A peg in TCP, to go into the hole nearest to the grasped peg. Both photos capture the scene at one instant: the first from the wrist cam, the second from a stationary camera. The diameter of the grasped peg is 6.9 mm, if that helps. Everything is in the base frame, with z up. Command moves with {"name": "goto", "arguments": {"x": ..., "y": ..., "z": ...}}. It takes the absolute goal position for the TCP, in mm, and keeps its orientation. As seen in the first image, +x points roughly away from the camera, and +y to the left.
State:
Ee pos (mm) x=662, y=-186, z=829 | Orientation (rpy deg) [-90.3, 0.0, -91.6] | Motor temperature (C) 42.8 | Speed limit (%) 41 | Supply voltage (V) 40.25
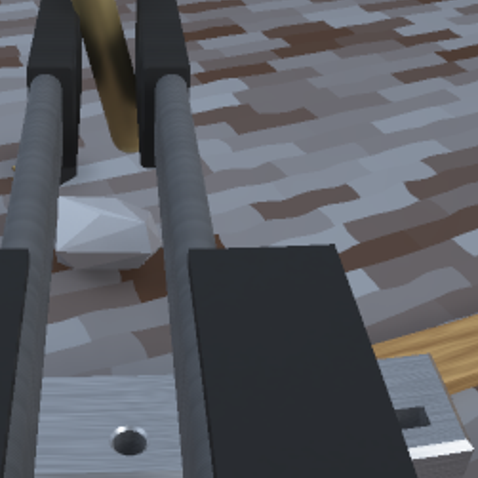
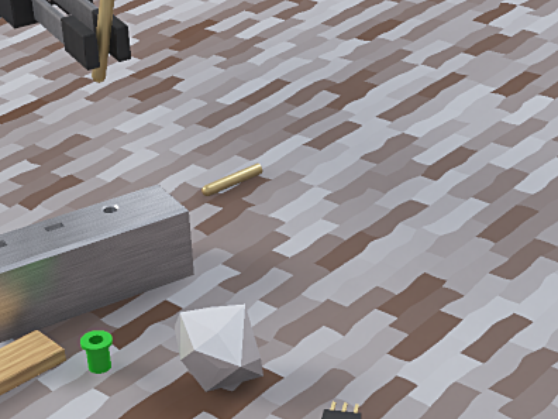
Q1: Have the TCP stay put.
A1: {"name": "goto", "arguments": {"x": 662, "y": -186, "z": 829}}
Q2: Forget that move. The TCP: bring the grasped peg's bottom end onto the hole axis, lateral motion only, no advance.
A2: {"name": "goto", "arguments": {"x": 657, "y": -186, "z": 829}}
